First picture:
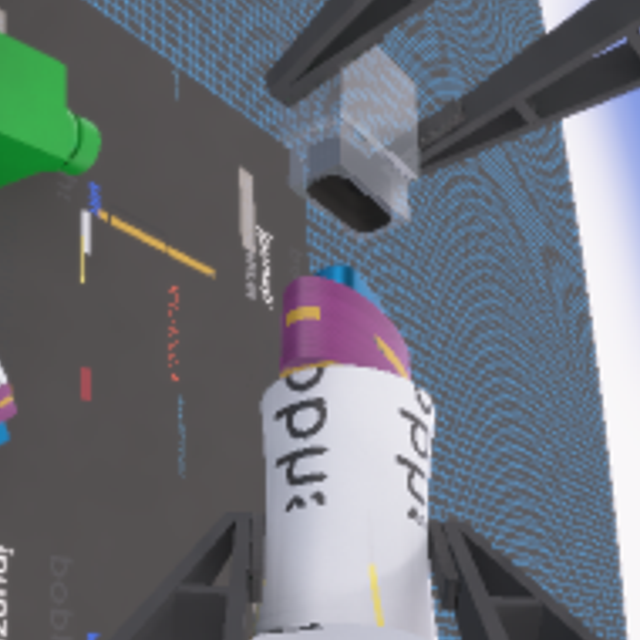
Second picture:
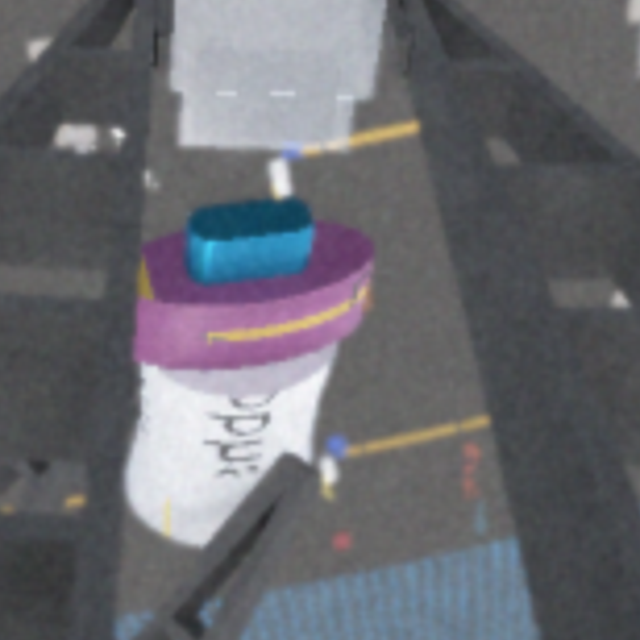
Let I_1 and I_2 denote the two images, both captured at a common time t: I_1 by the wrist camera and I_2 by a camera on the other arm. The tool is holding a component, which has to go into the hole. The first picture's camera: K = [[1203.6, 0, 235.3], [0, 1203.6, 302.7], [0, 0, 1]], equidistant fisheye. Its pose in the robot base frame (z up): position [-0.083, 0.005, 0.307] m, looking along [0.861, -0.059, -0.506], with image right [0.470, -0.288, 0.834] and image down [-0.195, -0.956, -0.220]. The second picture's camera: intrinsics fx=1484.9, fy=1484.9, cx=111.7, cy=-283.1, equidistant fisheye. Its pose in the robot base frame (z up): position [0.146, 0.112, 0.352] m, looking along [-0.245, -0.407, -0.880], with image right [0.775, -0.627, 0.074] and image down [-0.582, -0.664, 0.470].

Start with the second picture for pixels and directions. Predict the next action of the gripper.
Twist the component 13° counterclockwise, as seen from its back end. Then slide it straight in.
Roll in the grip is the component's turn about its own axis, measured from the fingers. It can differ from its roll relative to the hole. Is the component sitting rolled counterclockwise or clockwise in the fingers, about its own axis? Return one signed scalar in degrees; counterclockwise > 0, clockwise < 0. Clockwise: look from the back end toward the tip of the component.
28
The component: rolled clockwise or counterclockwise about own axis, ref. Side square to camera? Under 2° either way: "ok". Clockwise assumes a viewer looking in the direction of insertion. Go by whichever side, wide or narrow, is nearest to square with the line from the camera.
Clockwise
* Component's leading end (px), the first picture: (349, 291)
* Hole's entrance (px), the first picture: (349, 204)
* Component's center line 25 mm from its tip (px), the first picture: (348, 440)
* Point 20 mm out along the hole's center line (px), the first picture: (349, 312)
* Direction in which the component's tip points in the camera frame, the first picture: [0.05, -0.84, 0.54]
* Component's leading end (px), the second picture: (251, 218)
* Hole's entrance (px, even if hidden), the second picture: (262, 119)
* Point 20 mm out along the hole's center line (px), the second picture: (249, 238)
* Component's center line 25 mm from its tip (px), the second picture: (235, 348)
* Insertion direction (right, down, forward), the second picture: [0.02, -0.90, -0.44]
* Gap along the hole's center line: 0.016 m
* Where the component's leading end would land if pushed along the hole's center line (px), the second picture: (262, 119)
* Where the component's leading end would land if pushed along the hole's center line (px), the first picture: (349, 205)
